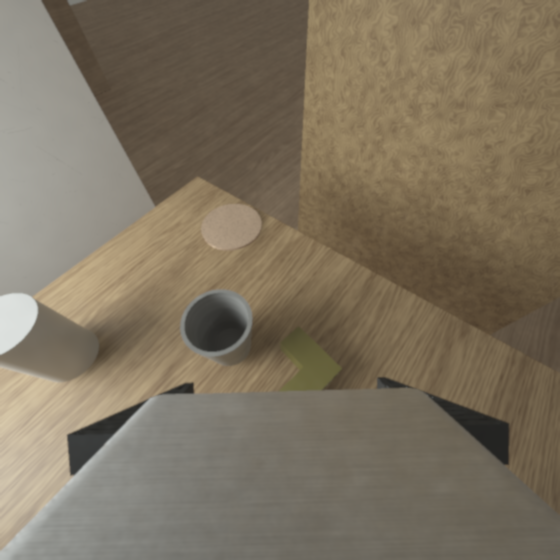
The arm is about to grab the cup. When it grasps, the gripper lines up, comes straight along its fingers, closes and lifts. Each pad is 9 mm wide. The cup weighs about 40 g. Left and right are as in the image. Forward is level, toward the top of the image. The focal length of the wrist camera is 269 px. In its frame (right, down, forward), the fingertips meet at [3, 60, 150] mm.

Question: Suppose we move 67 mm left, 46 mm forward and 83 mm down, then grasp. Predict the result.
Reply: It slips out as the fingers close.

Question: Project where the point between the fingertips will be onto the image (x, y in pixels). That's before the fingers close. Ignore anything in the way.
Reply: [211, 351]

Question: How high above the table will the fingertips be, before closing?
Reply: 45 mm
